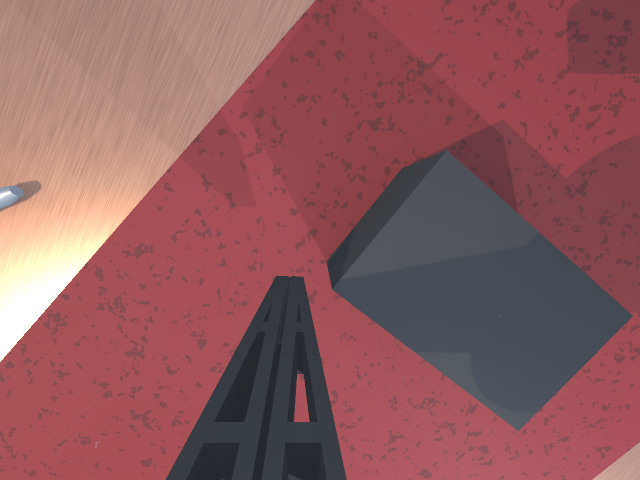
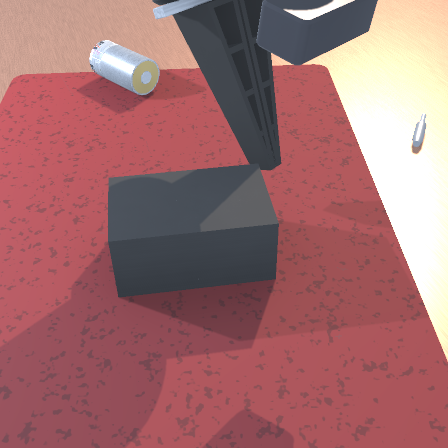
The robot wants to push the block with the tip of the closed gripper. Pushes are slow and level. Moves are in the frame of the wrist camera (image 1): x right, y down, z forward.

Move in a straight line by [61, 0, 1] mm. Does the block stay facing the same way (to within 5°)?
No.

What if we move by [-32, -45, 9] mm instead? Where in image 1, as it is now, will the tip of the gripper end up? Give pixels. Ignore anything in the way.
[219, 185]

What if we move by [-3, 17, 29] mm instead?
[291, 314]

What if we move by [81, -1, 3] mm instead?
[485, 288]

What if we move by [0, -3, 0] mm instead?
[290, 286]

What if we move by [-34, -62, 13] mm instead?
[220, 151]

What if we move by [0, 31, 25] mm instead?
[296, 343]
